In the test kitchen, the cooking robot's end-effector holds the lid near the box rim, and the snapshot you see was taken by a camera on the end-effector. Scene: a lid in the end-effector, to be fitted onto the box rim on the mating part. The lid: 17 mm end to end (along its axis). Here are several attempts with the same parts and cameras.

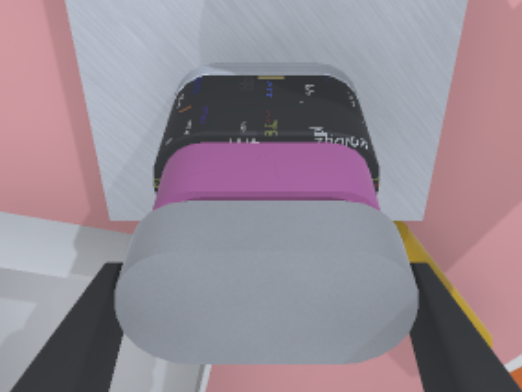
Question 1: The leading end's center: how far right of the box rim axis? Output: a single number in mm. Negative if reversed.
0.0
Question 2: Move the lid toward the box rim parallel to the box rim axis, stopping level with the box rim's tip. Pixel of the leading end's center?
x=266, y=237
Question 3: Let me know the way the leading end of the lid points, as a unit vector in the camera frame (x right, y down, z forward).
[0.00, -0.62, 0.78]

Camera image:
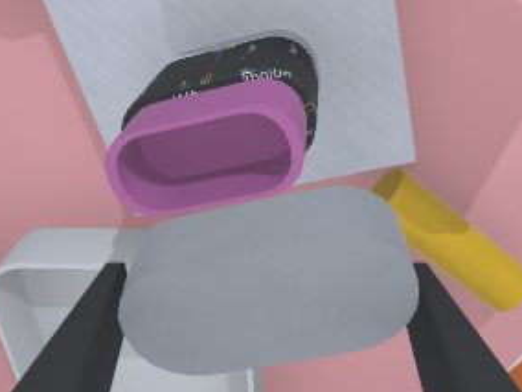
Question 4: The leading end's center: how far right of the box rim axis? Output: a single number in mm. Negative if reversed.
20.6
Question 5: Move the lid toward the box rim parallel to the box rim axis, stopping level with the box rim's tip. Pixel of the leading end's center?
x=277, y=191
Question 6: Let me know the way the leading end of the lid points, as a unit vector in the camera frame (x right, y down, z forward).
[0.00, -0.62, 0.78]

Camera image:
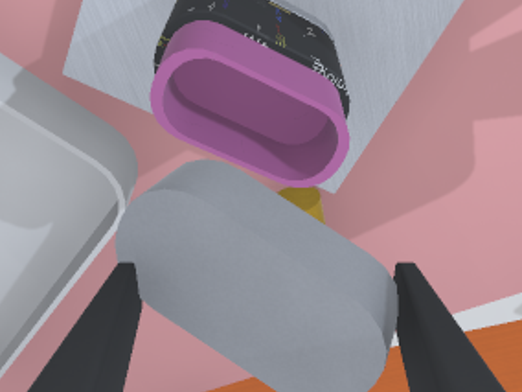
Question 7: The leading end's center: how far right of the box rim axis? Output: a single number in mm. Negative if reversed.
5.2
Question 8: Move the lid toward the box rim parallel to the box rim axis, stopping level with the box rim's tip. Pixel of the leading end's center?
x=271, y=171
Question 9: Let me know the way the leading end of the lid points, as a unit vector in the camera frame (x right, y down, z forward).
[0.34, -0.47, 0.81]

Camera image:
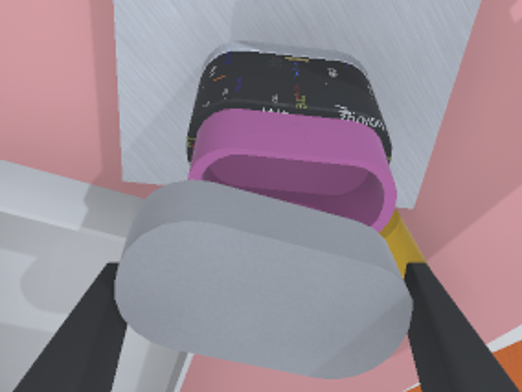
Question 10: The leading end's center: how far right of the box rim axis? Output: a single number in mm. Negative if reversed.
-7.0
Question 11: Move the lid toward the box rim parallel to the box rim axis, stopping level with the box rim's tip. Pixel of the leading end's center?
x=264, y=196
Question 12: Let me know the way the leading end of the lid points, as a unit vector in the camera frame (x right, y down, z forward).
[-0.06, -0.55, 0.84]

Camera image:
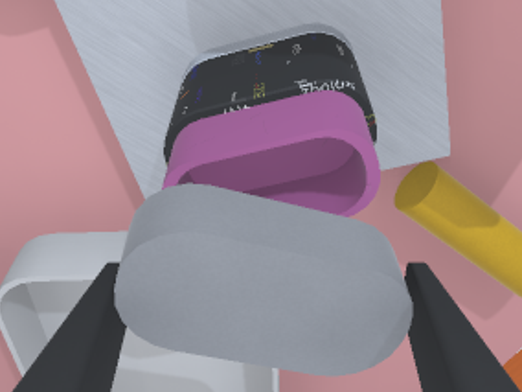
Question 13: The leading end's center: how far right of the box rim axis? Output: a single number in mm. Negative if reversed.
-1.2
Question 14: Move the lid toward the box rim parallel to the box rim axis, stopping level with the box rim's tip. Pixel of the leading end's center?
x=264, y=205
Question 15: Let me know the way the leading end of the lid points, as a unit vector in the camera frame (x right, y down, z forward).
[-0.04, -0.61, 0.79]

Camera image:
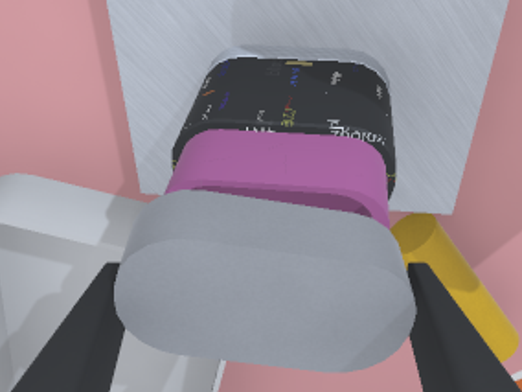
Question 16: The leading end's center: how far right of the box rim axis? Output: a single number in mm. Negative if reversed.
0.0
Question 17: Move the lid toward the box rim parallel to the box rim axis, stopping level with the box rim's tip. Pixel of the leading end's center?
x=271, y=229
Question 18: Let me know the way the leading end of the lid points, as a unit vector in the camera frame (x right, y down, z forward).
[0.00, -0.62, 0.78]

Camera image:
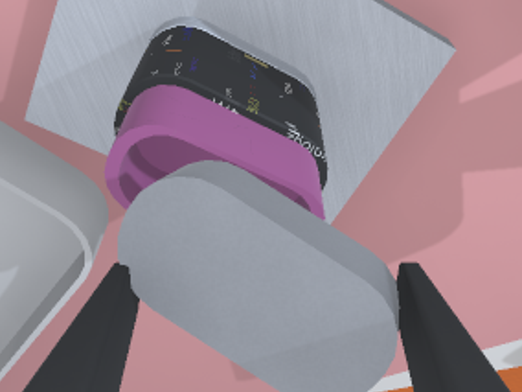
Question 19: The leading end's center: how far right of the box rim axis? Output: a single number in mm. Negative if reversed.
12.8
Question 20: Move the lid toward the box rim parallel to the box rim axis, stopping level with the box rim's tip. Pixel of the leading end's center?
x=271, y=223
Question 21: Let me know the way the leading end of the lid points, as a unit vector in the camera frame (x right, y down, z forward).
[0.23, -0.34, 0.91]

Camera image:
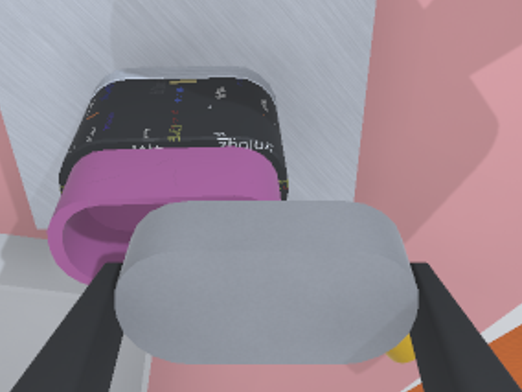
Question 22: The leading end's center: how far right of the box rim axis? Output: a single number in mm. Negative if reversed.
21.4
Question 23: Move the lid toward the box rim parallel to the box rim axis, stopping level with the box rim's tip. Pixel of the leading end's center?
x=264, y=238
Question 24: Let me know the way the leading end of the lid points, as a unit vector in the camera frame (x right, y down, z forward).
[0.00, -0.62, 0.78]
